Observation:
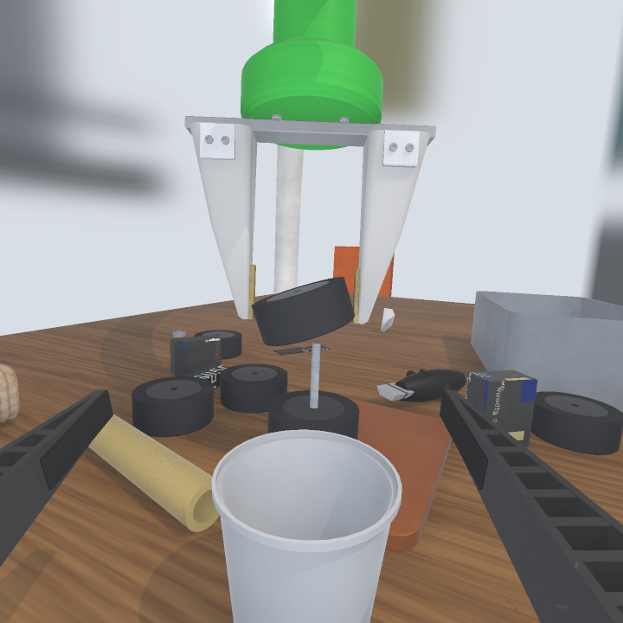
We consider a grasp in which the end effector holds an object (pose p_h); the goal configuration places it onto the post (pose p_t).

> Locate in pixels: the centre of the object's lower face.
[309, 328]
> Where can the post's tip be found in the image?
[316, 342]
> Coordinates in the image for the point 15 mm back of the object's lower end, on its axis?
[301, 302]
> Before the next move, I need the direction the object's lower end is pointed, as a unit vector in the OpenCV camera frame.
[0.29, 0.95, 0.16]
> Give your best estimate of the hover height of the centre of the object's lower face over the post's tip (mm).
8.3 mm
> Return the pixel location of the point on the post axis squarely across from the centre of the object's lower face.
[317, 328]
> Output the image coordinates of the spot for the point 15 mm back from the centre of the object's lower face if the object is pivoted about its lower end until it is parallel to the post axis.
[310, 301]
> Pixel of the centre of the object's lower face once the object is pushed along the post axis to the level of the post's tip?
[308, 343]
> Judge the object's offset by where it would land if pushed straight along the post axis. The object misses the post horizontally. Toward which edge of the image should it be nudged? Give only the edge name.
right
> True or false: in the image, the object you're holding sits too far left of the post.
True
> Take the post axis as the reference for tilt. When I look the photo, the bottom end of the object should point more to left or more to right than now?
left
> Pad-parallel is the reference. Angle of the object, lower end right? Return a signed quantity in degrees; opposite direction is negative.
19
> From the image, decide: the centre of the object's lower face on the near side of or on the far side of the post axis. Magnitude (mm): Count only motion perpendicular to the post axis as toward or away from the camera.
Unclear from this view: probably between 9.0 mm to the near side and 1.0 mm to the far side. I'd look again from closer, or from another side.
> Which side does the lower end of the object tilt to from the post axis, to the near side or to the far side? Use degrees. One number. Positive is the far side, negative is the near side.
1
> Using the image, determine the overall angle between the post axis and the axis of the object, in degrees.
19°
